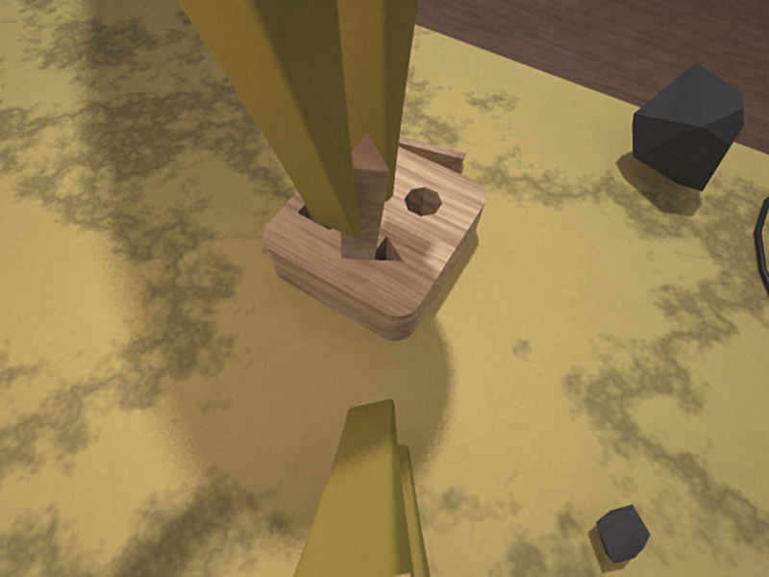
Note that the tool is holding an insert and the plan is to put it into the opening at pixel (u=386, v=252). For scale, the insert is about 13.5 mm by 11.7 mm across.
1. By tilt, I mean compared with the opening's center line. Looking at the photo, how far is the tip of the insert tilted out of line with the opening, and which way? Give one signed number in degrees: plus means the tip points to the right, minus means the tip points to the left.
-4.0°
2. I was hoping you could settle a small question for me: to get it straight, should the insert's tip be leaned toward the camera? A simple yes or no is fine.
Yes
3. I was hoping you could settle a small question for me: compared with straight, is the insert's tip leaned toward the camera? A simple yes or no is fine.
No
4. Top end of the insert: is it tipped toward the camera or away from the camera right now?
toward
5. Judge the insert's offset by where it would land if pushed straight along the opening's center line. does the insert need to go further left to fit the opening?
no
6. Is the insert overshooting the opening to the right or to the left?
left
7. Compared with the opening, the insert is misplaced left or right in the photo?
Left
